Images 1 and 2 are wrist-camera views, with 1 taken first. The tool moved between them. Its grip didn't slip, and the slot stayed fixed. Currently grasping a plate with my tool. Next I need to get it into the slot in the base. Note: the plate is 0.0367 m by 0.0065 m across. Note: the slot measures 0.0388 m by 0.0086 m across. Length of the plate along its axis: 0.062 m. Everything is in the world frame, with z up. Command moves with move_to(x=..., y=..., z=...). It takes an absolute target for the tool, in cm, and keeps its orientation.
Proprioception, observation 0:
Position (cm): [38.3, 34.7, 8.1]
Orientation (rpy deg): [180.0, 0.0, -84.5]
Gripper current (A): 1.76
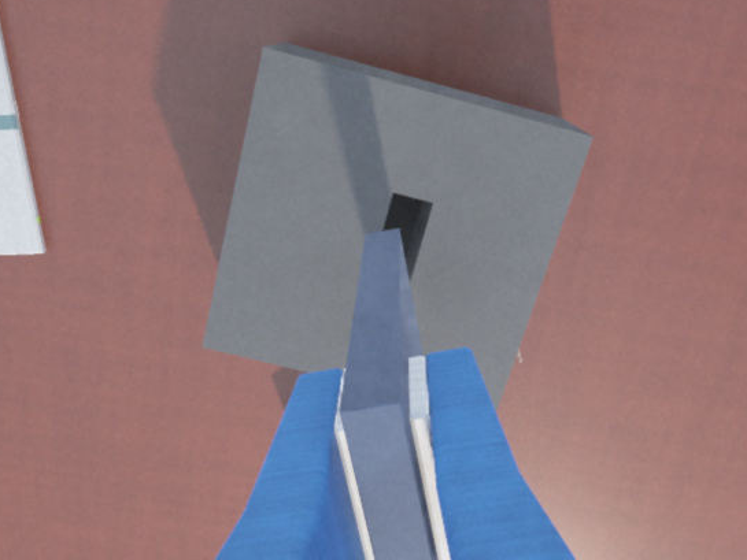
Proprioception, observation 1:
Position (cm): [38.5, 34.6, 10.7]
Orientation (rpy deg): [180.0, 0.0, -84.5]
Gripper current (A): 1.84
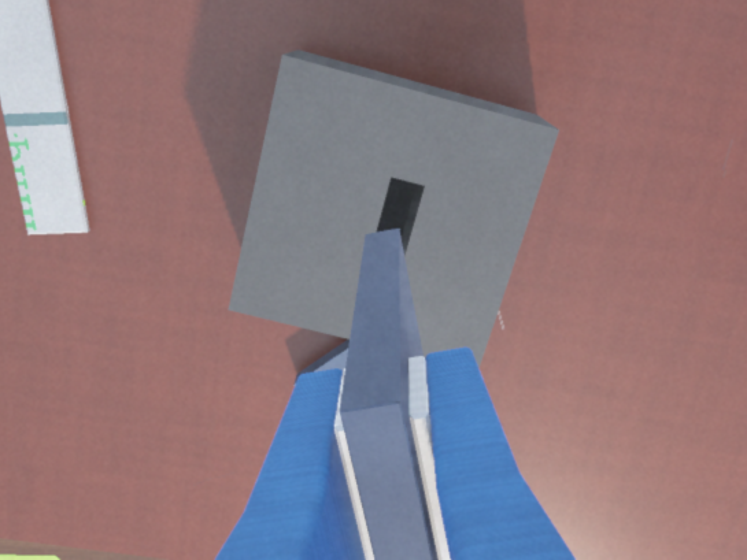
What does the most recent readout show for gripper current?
1.84 A
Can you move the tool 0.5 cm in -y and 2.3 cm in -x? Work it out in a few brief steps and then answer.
Now at [38.5, 34.6, 10.7]
Move by [-2.3, -0.5, 0.0]
x: 38.5 - 2.3 = 36.2
y: 34.6 - 0.5 = 34.1
z: 10.7 + 0.0 = 10.7
=> move_to(x=36.2, y=34.1, z=10.7)
